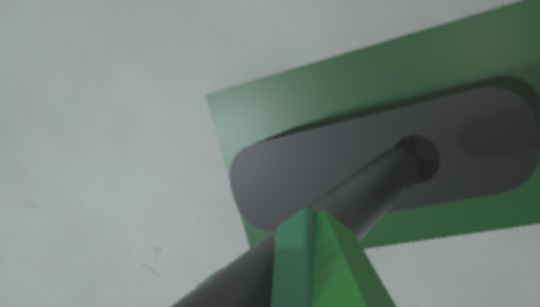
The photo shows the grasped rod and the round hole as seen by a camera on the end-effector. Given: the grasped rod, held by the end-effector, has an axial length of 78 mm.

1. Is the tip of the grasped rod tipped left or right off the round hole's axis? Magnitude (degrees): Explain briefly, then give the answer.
Tip at [396, 170]
50 mm back along its center line: [298, 255]
If it were straight, that would be at [298, 255]
The difference has a component of 0.0 px left
At about 7.14 px/mm, that's 0.0 / 7.14 = 0.0 mm
Its back end leans asin(0.0 / 50) = 0° that way
Answer: 0 deg
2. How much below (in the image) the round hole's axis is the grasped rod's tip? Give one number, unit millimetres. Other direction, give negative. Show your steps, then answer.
Tip at [396, 170], round hole at [415, 159]
Gap along the axis ≈ 17.7 mm
Pushed straight in, it lands at [416, 152]
Its miss has a component of 7.1 px up in the image
Scale that way ≈ 4.41 px/mm
Offset = 7.1 / 4.41 = 1.6 mm
Answer: -1.6
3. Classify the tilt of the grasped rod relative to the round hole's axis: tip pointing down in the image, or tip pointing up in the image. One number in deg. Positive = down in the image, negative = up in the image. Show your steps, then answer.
Tip at [396, 170]
50 mm back along its center line: [298, 255]
If it were straight, that would be at [298, 255]
The difference has a component of 0.0 px up in the image
At about 7.15 px/mm, that's 0.0 / 7.15 = 0.0 mm
Its back end leans asin(0.0 / 50) = 0° that way
Answer: 0
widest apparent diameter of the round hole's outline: 50 px
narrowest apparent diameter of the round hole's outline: 48 px
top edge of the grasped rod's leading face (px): [397, 148]
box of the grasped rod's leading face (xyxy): [374, 148, 418, 191]
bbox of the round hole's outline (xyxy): [390, 135, 439, 183]
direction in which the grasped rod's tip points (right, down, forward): [0.40, -0.29, 0.87]
